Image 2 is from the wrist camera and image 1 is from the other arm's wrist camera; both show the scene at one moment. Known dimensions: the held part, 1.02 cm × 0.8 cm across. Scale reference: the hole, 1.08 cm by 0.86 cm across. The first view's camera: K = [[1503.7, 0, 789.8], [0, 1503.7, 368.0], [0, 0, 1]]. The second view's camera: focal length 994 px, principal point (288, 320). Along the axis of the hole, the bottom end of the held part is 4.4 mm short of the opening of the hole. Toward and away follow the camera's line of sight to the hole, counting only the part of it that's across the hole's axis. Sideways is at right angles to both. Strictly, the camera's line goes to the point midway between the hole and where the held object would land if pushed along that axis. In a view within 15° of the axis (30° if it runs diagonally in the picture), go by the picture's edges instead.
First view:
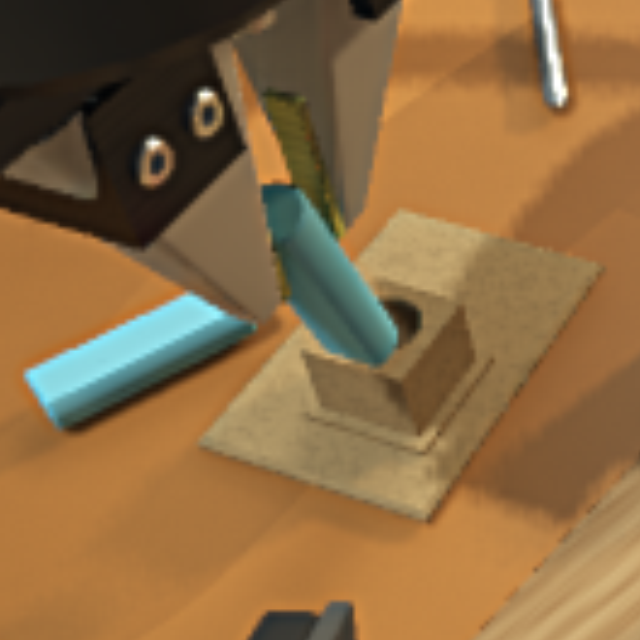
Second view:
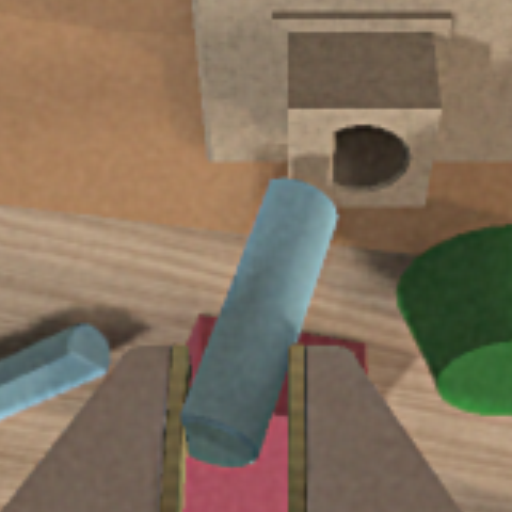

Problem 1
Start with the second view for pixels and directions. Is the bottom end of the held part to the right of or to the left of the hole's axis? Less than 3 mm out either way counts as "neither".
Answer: Left
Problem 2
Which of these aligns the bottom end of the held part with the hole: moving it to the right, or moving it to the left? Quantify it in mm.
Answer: 7.7 mm right
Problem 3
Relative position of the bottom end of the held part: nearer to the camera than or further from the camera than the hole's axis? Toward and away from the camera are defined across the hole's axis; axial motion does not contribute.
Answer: Further
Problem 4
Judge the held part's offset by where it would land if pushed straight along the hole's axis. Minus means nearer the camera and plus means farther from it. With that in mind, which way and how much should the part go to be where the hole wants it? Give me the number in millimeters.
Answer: -2.4 mm
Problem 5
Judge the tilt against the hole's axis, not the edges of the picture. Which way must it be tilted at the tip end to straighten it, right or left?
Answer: left
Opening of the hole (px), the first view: (382, 325)
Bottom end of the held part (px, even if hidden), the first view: (363, 344)
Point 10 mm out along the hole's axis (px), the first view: (367, 275)
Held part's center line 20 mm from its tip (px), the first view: (307, 269)
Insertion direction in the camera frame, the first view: [0.01, 0.68, 0.73]
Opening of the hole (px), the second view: (360, 160)
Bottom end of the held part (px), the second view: (296, 205)
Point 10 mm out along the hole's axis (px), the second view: (364, 226)
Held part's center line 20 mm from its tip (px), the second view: (246, 343)
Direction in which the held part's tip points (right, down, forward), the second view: [0.27, -0.80, 0.53]
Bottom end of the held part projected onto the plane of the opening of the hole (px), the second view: (296, 176)
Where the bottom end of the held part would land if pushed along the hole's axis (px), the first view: (370, 366)
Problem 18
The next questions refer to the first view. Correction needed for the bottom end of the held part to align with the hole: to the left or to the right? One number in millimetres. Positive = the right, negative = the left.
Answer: 3.3
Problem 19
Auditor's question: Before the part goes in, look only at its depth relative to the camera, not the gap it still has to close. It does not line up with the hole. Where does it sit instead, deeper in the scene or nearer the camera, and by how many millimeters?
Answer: Nearer the camera, 7.4 mm
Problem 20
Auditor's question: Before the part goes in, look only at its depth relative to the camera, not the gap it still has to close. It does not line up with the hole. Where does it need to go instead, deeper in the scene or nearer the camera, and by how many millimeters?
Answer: Deeper in the scene, 7.4 mm
